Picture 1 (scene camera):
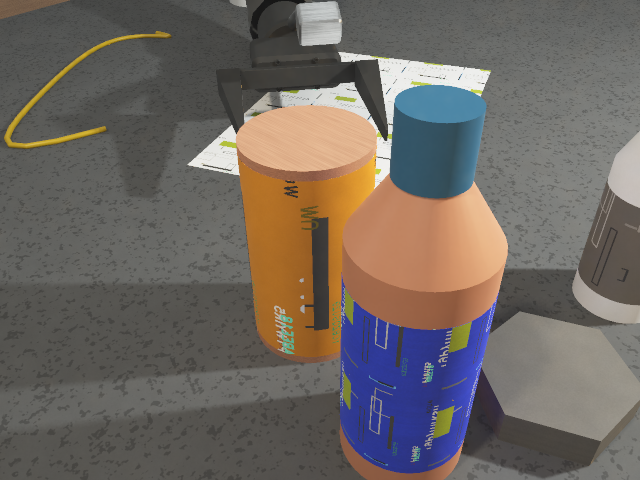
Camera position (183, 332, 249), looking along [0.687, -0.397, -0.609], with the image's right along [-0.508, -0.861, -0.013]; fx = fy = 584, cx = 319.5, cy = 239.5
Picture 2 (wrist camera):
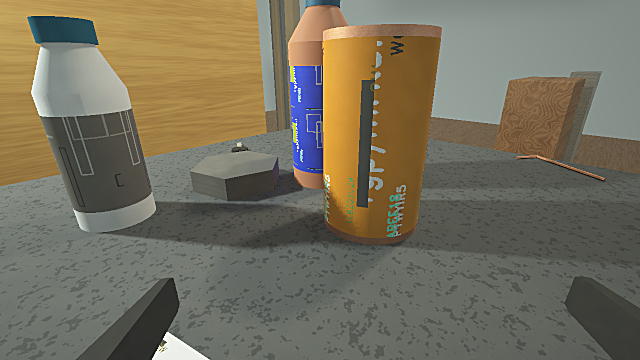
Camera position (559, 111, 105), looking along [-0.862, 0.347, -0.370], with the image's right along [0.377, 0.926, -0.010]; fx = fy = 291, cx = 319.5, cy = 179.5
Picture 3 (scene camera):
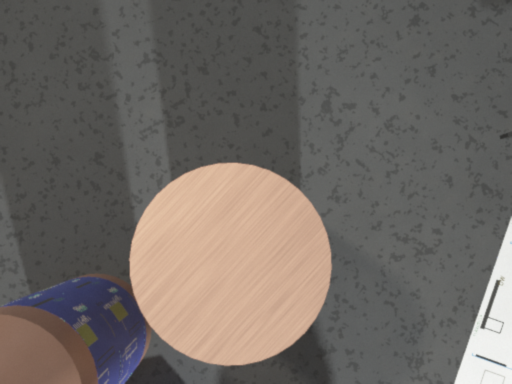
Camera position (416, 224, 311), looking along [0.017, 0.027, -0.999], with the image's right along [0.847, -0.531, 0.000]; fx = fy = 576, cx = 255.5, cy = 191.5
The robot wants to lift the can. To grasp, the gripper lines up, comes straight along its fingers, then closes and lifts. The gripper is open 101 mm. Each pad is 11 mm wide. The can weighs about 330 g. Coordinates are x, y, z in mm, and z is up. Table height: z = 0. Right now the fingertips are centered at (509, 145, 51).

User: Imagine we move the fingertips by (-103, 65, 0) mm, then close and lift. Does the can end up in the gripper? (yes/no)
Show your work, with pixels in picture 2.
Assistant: Open fingertips: (295, 155) and (454, 154)
Their height above the table: 50 mm
Way in: clear.
The fingers overlap it by 25 mm from their tips.
Width at the pads: 63 mm
Once gripped, the pads press on it about 15° from head-on.
Weight: about 330 g
Center of mass: (374, 136)
The pads can hold that.
Answer: yes
